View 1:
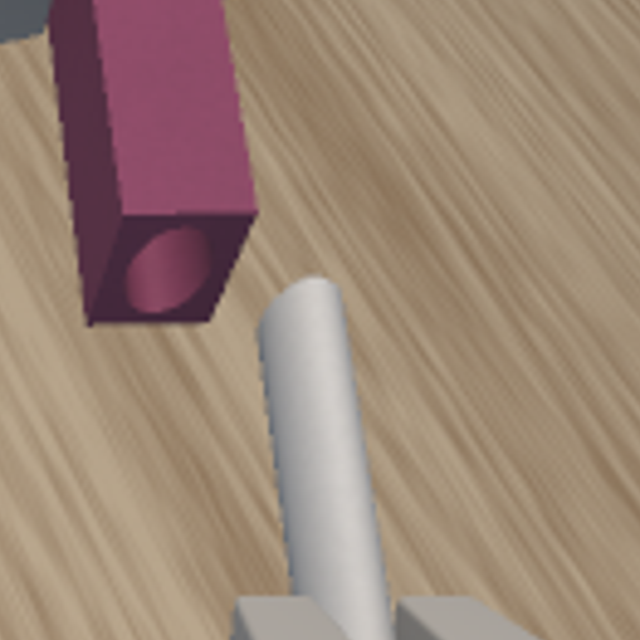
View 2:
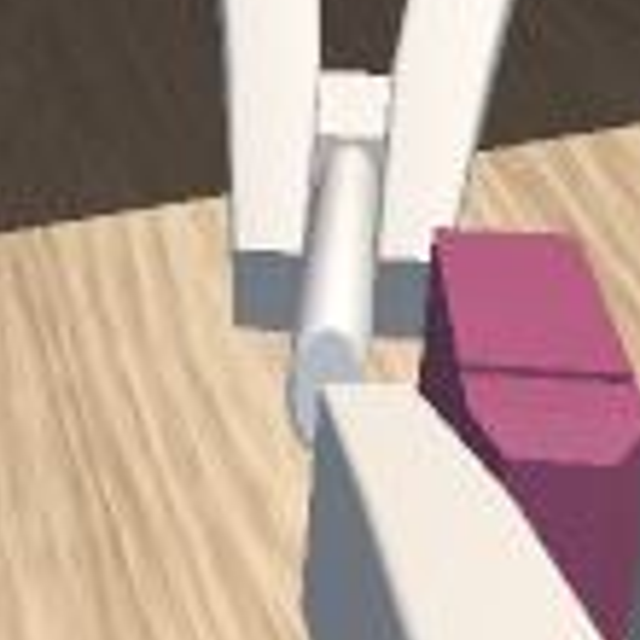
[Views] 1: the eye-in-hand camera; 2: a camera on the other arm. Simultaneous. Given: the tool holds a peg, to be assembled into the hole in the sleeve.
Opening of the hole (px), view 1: [168, 271]
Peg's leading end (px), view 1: [297, 310]
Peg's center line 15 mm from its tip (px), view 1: [326, 506]
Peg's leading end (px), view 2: [326, 389]
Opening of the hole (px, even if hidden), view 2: [494, 330]
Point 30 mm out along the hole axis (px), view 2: [467, 220]
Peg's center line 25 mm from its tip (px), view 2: [337, 284]
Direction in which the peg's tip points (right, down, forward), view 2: [-0.26, 0.34, -0.91]
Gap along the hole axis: 0.2 mm
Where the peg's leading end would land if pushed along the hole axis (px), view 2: [326, 390]
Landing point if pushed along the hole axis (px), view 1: [297, 307]
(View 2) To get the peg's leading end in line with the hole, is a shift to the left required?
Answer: No
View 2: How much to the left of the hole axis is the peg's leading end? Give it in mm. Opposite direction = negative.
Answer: 10.5
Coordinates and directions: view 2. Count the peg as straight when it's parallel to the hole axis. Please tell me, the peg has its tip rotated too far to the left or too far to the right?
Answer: Too far to the left.
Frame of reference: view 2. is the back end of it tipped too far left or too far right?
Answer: right
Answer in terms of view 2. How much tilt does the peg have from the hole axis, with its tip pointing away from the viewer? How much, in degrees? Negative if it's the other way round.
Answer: 1
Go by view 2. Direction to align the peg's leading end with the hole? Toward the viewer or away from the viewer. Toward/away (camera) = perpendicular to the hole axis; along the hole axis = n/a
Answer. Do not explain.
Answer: Toward
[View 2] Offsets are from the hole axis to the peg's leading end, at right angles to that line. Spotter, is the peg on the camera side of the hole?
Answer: No
